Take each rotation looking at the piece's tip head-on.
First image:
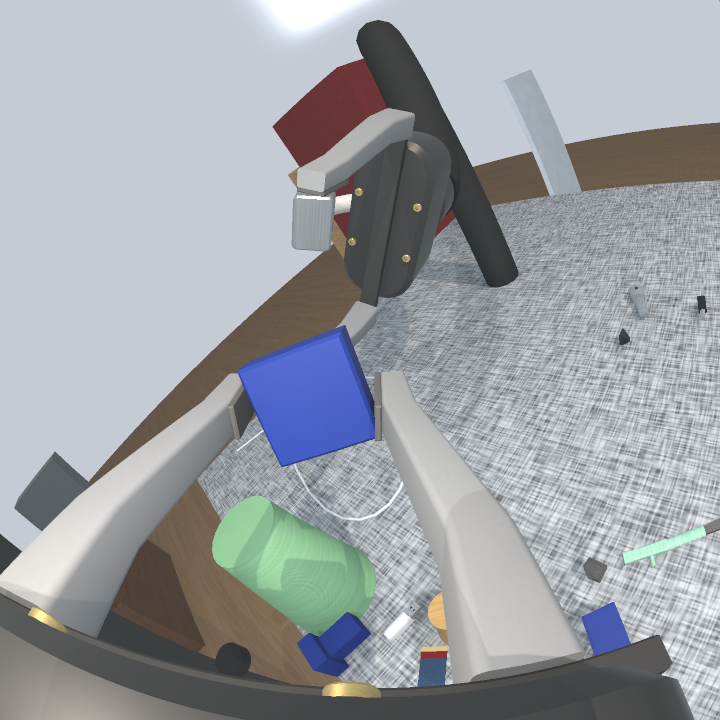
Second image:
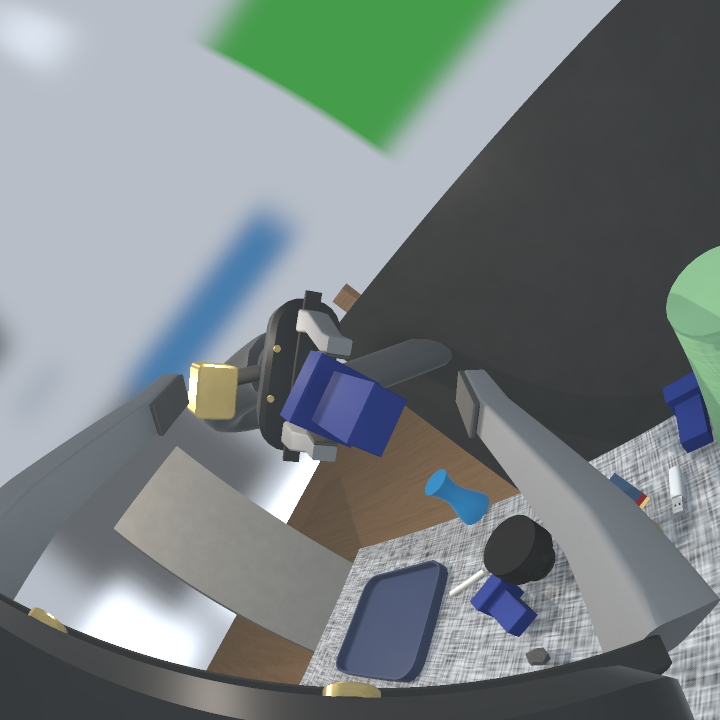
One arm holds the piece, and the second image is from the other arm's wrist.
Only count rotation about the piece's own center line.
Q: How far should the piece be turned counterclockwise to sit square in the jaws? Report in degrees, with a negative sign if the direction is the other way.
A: 19.0
